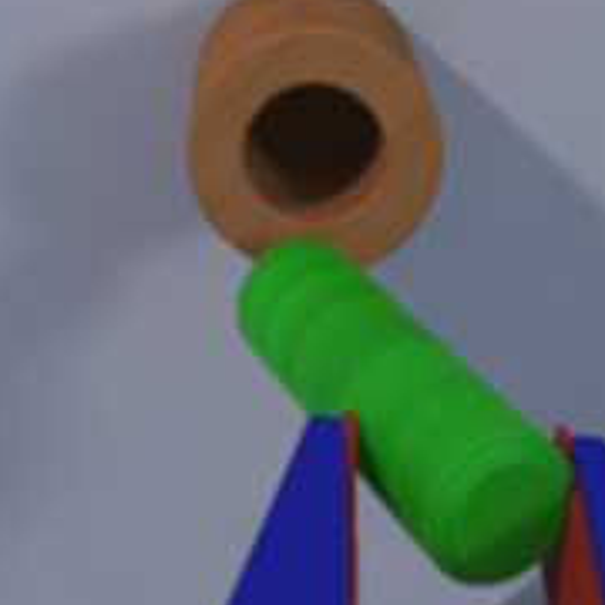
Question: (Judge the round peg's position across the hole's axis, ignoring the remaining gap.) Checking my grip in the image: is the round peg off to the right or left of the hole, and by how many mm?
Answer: Left, 2.6 mm

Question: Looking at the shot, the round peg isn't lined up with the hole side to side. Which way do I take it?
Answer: Right

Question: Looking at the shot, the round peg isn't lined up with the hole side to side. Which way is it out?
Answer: Left

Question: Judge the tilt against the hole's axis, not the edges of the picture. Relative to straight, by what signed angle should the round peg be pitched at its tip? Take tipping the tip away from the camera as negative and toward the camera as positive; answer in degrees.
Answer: -5°

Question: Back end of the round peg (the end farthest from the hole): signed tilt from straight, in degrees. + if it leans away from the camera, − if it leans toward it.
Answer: 5°

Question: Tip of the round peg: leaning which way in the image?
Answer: Left

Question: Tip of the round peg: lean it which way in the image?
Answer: Right

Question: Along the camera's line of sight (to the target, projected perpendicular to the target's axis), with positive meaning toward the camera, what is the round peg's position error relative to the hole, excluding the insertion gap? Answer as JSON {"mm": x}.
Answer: {"mm": -9.8}
